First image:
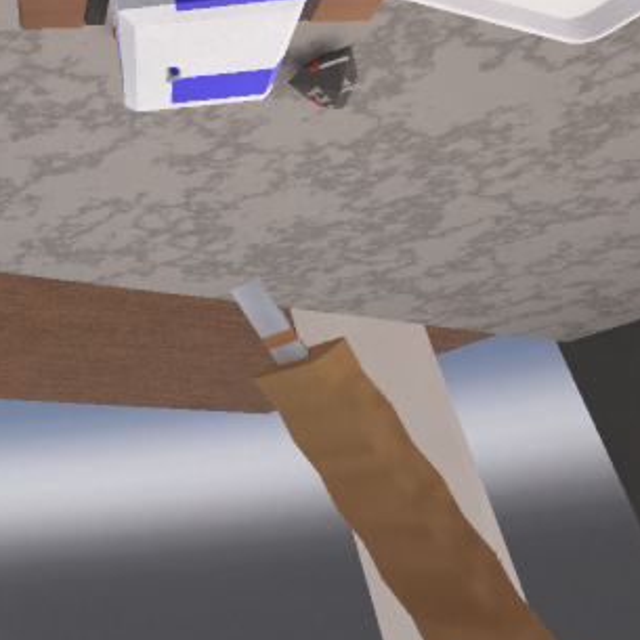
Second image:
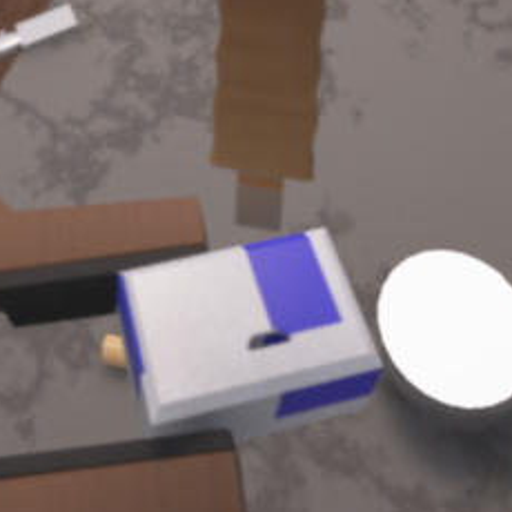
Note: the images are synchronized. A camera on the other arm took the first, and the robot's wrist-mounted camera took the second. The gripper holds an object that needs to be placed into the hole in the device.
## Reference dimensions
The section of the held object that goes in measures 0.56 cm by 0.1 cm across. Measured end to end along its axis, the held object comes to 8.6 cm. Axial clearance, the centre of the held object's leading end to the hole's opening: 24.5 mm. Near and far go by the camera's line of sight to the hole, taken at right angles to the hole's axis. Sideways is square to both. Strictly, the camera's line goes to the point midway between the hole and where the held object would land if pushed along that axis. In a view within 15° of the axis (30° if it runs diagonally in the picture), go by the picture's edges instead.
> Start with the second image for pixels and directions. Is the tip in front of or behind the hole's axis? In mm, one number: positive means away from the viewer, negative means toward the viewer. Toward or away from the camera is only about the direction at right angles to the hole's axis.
1.5
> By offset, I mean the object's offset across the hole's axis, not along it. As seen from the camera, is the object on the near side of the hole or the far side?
far
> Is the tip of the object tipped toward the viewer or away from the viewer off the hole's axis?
Toward
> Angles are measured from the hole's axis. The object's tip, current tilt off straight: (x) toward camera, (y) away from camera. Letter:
x
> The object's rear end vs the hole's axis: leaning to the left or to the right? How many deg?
Left, 8°
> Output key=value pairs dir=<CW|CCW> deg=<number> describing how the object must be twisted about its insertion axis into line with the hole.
dir=CCW deg=26
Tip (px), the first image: (245, 281)
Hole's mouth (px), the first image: (173, 76)
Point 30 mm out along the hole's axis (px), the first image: (216, 343)
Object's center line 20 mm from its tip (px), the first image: (371, 470)
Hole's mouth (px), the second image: (268, 339)
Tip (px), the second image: (257, 226)
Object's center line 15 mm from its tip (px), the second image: (264, 113)
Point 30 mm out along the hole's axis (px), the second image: (297, 227)
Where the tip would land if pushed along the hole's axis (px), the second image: (238, 315)
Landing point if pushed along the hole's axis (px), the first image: (206, 64)
